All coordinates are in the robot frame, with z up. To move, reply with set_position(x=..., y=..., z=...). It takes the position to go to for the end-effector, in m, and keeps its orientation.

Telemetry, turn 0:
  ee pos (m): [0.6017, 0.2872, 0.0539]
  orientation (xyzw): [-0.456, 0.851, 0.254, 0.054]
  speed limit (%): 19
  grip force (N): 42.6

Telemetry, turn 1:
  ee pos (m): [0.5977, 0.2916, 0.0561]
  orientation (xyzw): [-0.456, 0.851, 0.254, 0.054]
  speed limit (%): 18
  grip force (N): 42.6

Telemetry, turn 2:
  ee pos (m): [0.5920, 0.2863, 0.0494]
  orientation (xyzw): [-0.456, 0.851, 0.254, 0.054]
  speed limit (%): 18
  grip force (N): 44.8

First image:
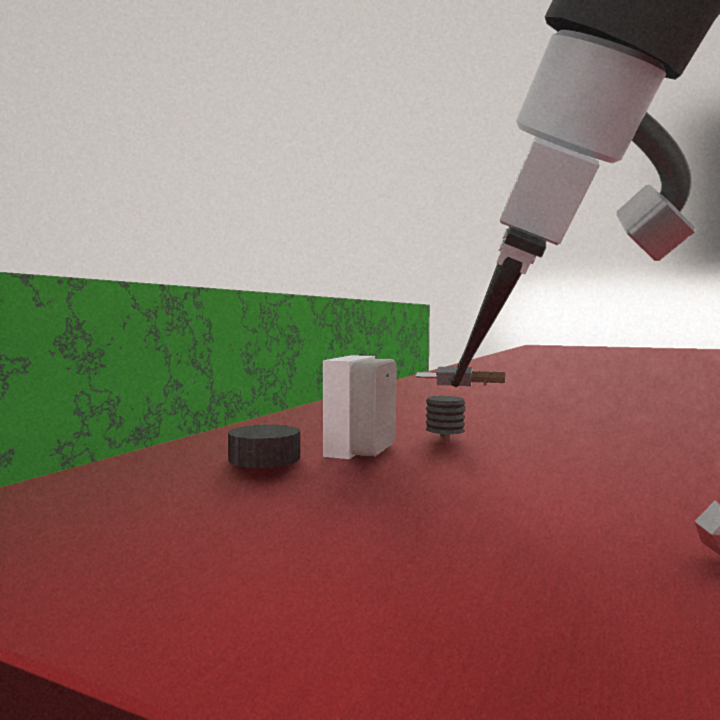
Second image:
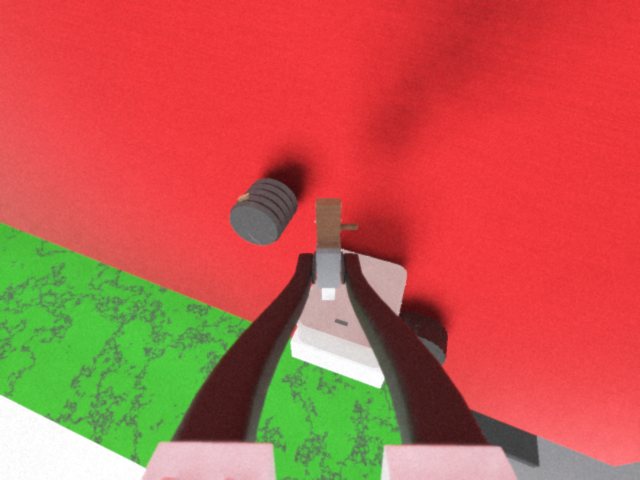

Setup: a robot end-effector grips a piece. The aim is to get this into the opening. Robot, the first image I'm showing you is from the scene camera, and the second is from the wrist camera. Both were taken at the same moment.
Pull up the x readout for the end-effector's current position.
0.5920 m
